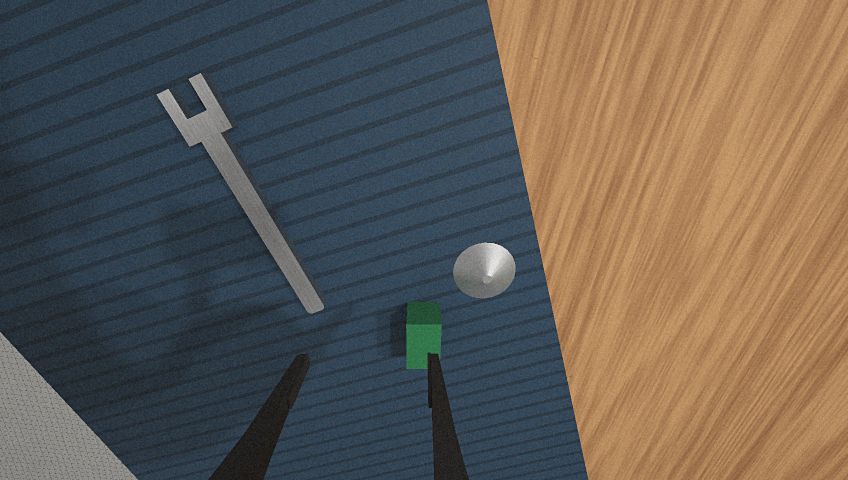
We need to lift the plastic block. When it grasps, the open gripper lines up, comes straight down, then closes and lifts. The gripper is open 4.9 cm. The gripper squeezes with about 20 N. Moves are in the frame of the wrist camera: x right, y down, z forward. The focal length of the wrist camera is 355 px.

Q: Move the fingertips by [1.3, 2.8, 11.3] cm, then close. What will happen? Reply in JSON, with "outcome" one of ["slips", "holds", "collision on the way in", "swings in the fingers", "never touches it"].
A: {"outcome": "holds"}

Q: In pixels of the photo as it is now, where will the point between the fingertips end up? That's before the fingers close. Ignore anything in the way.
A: [409, 345]

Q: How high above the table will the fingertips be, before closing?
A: 2.0 cm

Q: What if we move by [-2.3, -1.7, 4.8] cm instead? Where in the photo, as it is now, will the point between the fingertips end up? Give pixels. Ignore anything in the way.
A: [339, 297]

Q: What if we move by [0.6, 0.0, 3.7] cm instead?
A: [390, 334]

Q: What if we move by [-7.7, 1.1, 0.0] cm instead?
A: [183, 385]

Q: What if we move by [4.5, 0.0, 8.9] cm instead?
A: [457, 313]

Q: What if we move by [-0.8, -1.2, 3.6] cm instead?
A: [364, 311]

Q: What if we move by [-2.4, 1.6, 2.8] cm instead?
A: [328, 372]

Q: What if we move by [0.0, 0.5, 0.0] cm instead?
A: [368, 369]

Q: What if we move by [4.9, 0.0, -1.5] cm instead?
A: [492, 372]
